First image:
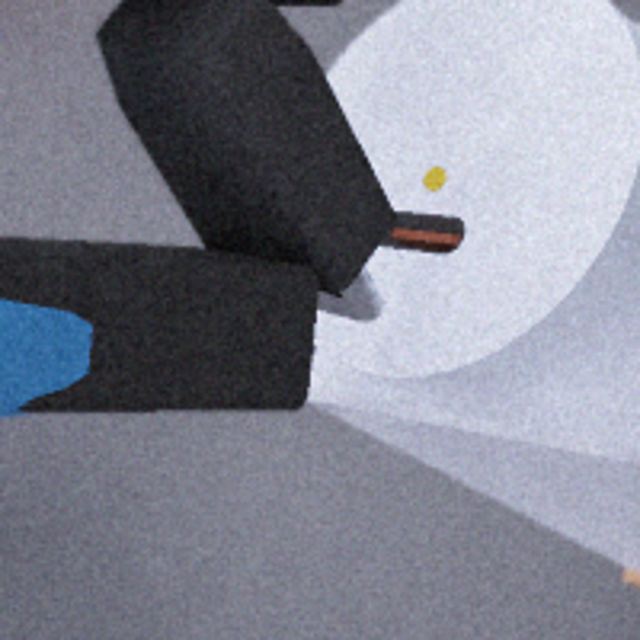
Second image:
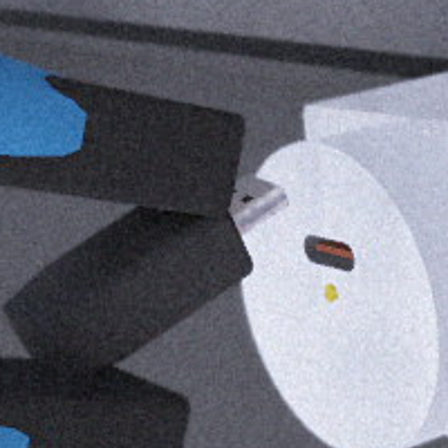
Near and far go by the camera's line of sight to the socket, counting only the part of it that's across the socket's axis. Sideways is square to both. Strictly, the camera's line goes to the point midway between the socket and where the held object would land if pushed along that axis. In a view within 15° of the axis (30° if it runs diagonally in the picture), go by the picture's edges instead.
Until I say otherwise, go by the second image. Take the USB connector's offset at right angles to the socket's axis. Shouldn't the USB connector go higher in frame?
No
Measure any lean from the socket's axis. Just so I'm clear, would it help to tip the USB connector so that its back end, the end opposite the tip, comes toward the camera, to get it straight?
Yes
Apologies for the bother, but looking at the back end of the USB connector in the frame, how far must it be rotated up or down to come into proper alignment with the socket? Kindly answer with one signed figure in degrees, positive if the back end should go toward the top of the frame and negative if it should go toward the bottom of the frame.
+18°
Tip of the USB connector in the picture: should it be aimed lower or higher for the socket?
lower
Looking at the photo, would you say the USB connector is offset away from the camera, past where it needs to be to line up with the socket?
No
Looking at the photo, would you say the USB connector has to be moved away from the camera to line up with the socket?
Yes
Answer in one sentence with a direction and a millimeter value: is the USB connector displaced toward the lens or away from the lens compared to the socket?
It is displaced 1.9 mm toward the lens.
